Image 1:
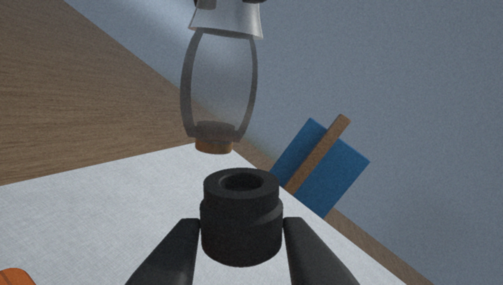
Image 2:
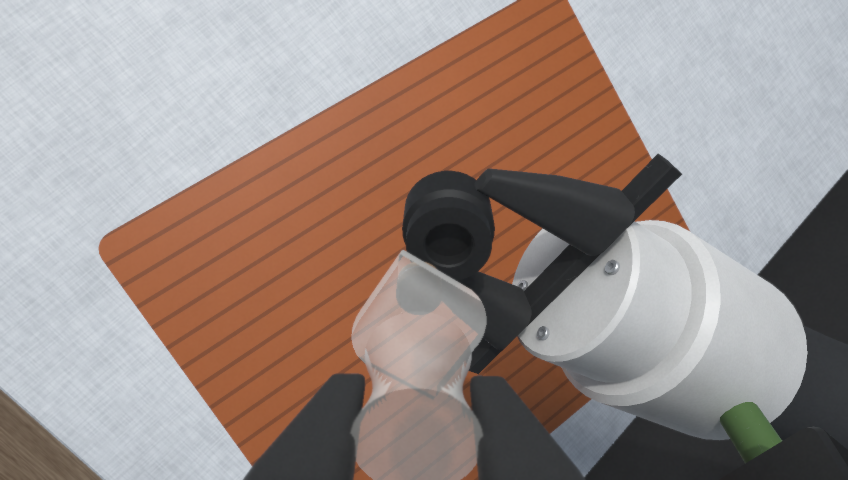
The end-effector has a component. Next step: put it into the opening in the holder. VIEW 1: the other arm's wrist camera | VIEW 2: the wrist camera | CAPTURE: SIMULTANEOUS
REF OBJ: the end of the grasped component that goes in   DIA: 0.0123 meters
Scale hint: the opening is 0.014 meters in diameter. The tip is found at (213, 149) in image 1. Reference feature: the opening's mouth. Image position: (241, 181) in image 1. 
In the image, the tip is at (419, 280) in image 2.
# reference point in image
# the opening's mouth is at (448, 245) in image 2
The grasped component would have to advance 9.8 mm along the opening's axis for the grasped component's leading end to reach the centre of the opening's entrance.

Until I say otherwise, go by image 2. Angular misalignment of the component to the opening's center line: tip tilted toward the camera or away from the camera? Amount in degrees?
away, 8°
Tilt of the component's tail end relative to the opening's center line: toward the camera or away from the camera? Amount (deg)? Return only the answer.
toward, 8°
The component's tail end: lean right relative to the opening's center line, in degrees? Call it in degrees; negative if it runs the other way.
+1
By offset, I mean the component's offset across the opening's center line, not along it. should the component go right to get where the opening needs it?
yes
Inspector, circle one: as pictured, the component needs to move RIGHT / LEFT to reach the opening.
Right
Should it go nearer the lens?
Yes
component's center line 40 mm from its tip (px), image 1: (227, 22)
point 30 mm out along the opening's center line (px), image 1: (240, 89)
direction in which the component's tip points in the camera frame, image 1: [-0.13, 0.97, 0.22]
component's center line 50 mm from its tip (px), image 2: (417, 398)
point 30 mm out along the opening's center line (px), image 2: (450, 310)
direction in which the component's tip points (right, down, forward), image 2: [0.01, -0.38, 0.93]
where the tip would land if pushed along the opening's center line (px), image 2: (420, 261)
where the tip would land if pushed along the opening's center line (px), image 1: (214, 177)
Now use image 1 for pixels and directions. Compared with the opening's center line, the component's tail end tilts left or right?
right
